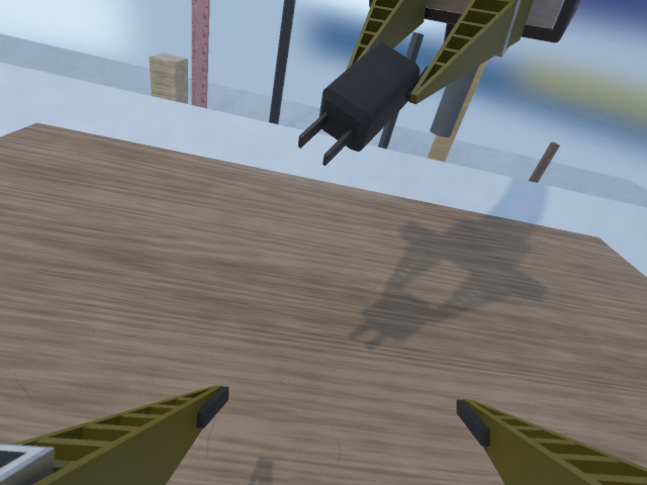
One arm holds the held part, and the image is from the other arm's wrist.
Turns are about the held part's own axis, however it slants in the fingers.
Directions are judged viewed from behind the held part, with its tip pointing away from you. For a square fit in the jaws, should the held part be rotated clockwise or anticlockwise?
Clockwise
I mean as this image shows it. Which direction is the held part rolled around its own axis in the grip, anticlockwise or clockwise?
Clockwise
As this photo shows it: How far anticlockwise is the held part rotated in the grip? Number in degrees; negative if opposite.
-16
